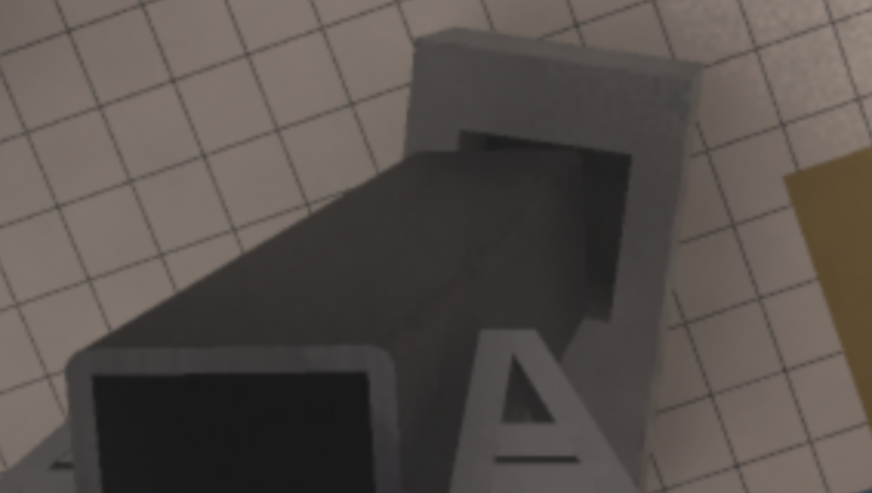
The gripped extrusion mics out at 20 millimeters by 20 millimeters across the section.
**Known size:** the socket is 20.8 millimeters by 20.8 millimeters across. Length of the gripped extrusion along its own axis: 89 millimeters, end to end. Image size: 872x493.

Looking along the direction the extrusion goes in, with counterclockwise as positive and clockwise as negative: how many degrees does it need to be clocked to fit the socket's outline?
-9°

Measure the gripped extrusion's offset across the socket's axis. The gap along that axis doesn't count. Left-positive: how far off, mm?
2.8 mm

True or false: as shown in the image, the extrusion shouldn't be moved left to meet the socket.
True

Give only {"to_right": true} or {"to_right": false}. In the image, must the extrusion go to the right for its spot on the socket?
{"to_right": true}
